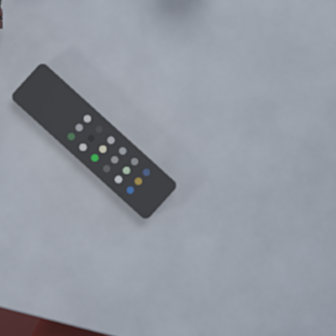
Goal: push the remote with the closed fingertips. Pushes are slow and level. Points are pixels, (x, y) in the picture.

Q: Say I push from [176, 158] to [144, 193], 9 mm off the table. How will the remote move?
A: It slides, and turns clockwise by about 20° (seen from above).
